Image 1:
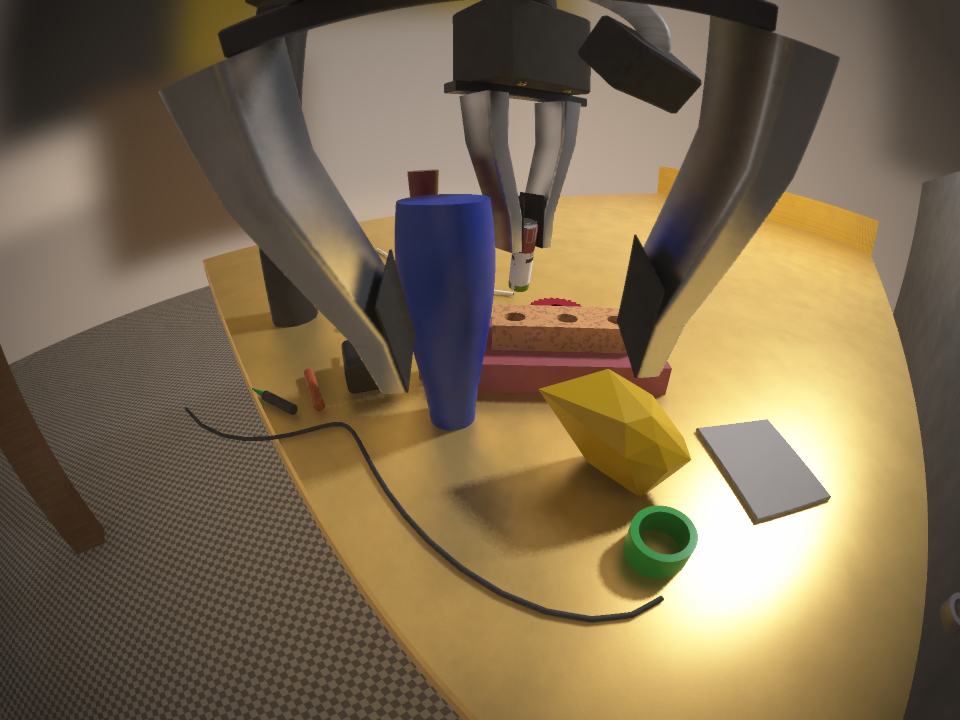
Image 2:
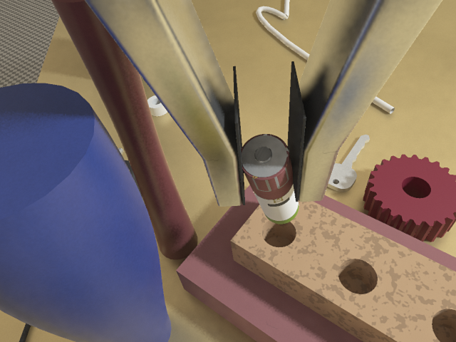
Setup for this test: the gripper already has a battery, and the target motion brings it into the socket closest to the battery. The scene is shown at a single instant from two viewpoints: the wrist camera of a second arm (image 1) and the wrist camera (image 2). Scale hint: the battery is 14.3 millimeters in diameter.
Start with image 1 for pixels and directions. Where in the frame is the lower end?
(518, 286)
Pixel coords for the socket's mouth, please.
(514, 316)
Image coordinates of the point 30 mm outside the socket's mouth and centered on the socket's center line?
(515, 276)
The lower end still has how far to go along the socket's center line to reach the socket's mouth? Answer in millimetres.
24.2 mm
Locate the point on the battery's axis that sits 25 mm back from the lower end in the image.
(522, 256)
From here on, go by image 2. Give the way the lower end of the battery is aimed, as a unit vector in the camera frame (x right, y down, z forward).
[0.22, 0.35, 0.91]
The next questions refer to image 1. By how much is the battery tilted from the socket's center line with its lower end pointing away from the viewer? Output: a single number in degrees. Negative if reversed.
19.2
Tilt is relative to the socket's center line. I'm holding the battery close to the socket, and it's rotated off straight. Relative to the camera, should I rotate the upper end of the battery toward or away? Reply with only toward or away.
away
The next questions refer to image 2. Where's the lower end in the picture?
(280, 206)
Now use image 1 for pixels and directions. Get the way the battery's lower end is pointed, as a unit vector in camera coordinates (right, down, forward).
[-0.04, 0.66, 0.75]
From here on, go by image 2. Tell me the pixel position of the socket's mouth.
(278, 232)
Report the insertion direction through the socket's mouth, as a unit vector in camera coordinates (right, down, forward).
[0.08, 0.63, 0.77]
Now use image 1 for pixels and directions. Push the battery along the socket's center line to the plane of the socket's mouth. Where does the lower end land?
(517, 318)
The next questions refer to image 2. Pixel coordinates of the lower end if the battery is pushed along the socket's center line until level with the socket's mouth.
(279, 237)
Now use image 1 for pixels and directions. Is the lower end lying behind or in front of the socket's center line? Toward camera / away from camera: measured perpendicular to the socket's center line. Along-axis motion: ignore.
In front
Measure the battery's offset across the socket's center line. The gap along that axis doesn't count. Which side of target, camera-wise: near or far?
Near.
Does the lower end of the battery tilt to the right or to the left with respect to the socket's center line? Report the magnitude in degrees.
4.6 degrees left
